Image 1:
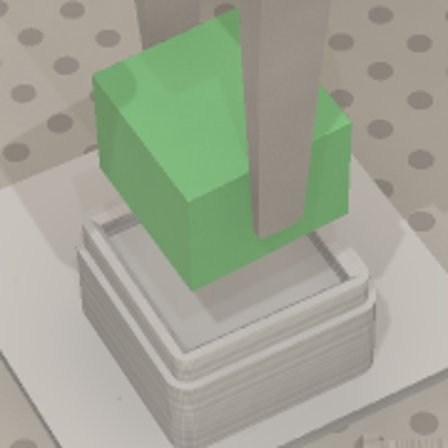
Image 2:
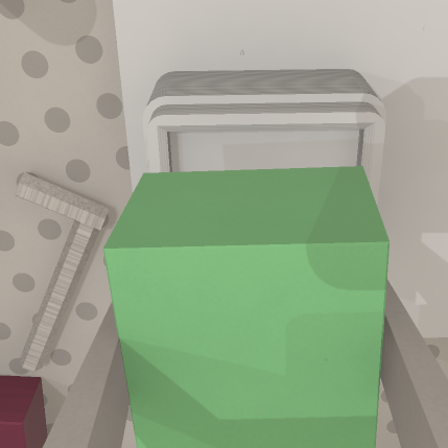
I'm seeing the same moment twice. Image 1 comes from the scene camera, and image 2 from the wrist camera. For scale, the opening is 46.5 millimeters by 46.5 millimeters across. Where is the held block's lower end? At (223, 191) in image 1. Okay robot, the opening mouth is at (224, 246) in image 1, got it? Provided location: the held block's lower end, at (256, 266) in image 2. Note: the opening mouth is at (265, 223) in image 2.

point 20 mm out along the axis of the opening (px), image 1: (222, 193)
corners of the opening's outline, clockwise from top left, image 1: (99, 220), (259, 152), (350, 272), (186, 345)
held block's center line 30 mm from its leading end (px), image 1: (221, 113)
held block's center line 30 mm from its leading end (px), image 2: (251, 344)
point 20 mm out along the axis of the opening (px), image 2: (269, 261)
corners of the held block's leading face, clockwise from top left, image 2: (143, 172), (362, 165), (354, 348), (166, 351)
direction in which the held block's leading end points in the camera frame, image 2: [0.05, -0.49, 0.87]
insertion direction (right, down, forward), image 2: [-0.01, -0.51, 0.86]
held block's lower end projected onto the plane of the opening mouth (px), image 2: (253, 218)
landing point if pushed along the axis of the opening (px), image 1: (224, 256)

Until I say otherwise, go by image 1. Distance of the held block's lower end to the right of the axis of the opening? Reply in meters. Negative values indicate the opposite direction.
0.000

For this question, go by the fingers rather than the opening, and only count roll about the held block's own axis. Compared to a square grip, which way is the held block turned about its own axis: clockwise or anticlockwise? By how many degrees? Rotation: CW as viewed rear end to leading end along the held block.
0°

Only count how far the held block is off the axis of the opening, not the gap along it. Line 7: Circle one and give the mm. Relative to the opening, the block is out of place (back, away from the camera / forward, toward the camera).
Forward, toward the camera, 3 mm

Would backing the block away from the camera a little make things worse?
No

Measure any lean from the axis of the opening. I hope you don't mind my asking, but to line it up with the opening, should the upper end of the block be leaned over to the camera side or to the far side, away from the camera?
Far side

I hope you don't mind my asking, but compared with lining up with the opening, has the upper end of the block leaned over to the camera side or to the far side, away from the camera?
Camera side

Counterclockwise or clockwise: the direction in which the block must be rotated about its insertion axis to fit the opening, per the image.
clockwise

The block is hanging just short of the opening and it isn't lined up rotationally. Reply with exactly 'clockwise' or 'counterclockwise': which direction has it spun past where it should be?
counterclockwise

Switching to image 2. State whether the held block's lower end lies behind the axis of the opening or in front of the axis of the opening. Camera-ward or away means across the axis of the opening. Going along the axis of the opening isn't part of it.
in front

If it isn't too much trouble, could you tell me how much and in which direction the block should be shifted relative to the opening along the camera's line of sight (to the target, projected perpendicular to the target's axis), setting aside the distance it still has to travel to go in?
2 mm away from the camera

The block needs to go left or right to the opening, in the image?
Right

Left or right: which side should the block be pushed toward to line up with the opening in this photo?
right
